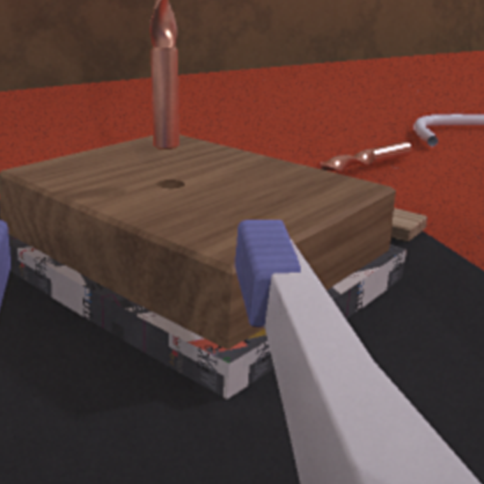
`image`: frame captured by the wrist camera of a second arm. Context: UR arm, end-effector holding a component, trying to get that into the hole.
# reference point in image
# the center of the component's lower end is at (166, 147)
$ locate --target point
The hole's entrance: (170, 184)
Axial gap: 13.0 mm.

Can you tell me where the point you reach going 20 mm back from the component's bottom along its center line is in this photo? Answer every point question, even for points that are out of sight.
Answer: (164, 84)

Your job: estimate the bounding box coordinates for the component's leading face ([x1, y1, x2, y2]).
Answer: [156, 145, 177, 149]

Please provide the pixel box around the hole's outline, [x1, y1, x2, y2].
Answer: [155, 179, 184, 188]

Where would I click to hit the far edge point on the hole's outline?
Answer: (170, 179)

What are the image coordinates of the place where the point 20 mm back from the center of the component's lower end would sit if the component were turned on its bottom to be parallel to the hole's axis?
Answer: (166, 84)

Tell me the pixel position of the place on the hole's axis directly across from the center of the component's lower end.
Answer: (170, 145)

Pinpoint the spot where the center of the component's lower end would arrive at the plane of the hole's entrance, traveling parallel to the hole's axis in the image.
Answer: (166, 186)
